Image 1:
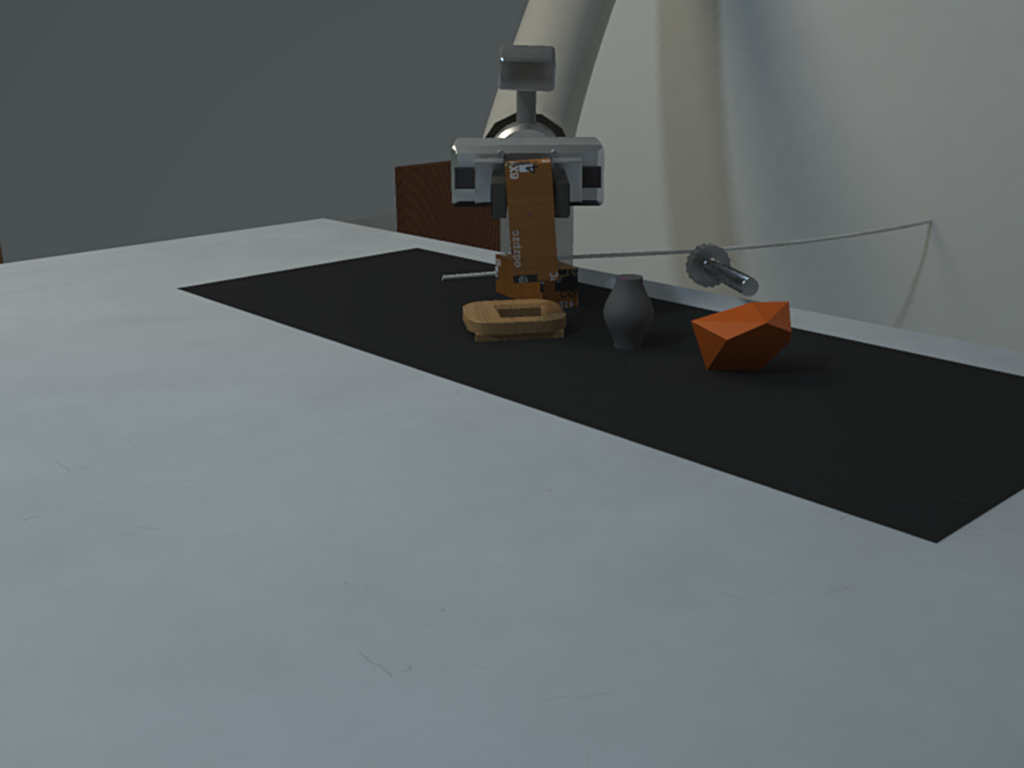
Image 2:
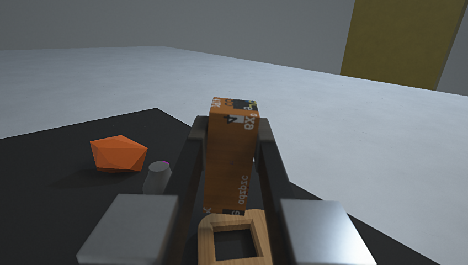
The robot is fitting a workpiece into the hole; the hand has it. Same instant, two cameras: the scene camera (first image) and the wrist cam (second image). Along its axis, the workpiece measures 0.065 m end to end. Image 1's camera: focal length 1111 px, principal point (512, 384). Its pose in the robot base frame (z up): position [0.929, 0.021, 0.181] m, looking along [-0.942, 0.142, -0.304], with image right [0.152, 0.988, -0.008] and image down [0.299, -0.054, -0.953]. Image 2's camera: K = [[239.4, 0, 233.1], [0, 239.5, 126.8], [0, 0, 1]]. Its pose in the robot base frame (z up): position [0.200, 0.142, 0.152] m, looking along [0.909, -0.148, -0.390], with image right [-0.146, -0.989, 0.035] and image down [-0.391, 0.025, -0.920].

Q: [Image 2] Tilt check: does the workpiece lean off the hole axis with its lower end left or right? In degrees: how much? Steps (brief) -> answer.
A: Lower end at (224, 200)
50 mm back along its center line: (232, 130)
If it were straight, that would be at (226, 129)
The difference has a component of 6.0 px right
At about 1.78 px/mm, that's 6.0 / 1.78 = 3.4 mm
Its back end leans asin(3.4 / 50) = 4° that way, so its lower end points left
So: left, 4°

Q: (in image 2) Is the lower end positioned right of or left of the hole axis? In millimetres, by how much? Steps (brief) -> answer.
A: Lower end at (224, 200), hole at (234, 238)
Gap along the axis ≈ 21.4 mm
Pushed straight in, it lands at (223, 225)
Its miss has a component of 11.3 px left
Scale that way ≈ 1.51 px/mm
Offset = 11.3 / 1.51 = 7.5 mm
So: left, 7.5 mm

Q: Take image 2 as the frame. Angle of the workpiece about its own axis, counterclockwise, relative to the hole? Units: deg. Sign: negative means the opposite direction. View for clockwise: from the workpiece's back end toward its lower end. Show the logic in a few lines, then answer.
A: Across its lower end, its midline runs from (205, 198) to (243, 201)
Matched to the hole, that would run from (205, 200) to (243, 199)
So it's rolled about 9° clockwise
So: -9

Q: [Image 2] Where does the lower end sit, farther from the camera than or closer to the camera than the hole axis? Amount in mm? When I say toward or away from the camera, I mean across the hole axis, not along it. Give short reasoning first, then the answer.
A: Image 2: lower end at (224, 200), hole at (234, 238)
Image 1: lower end at (535, 277), hole at (522, 310)
Let g be the gap along the axis, d the offset away from image 2's camera, and s the offset to the right in image 2
s ≈ -7.5 mm
In image 2 it looks 22.0 mm out along the axis: 0.67 g + 0.74 d + 0.02 s = 22.0
In image 1 it looks 18.3 mm out along the axis: 0.97 g - 0.24 d = 18.3
Solving: g = 21.5 mm, d = 10.5 mm
So: farther, 10.5 mm
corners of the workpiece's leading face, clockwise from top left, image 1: (513, 275), (557, 272), (558, 280), (513, 283)
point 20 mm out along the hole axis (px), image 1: (522, 276)
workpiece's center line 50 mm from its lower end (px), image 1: (529, 188)
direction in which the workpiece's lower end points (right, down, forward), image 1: [0.08, 0.96, 0.28]
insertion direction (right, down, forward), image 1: [0.01, 0.95, 0.30]
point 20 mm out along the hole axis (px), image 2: (235, 214)
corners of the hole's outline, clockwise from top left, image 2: (212, 224), (250, 221), (259, 254), (215, 258)
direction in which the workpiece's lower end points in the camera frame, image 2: [-0.10, 0.91, 0.41]
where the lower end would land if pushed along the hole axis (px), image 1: (535, 314)
